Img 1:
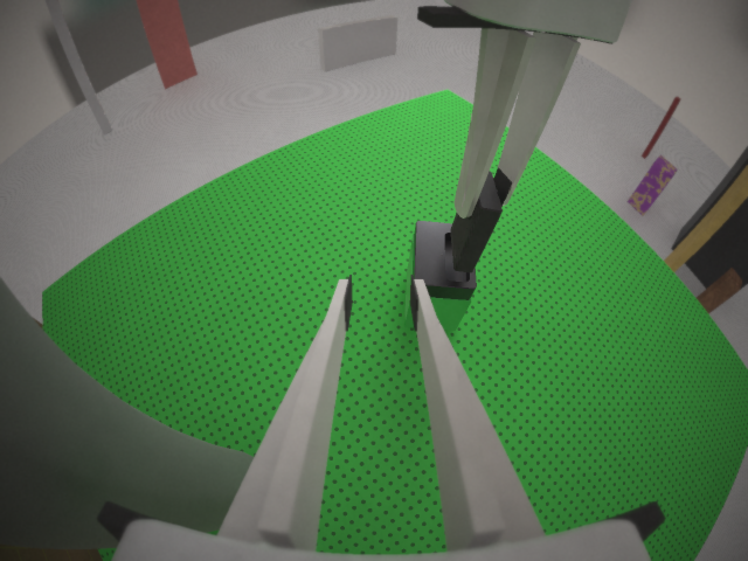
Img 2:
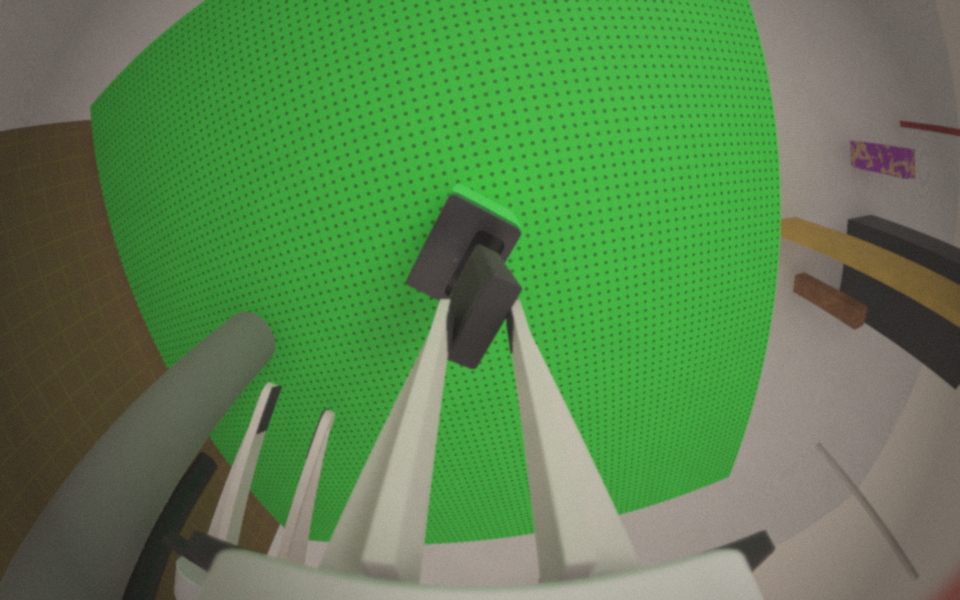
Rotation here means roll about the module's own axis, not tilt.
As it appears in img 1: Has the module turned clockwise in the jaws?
yes

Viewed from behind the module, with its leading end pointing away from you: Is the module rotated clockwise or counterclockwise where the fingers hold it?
clockwise

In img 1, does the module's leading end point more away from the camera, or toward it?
away

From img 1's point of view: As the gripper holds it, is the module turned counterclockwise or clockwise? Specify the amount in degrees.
clockwise, 28°
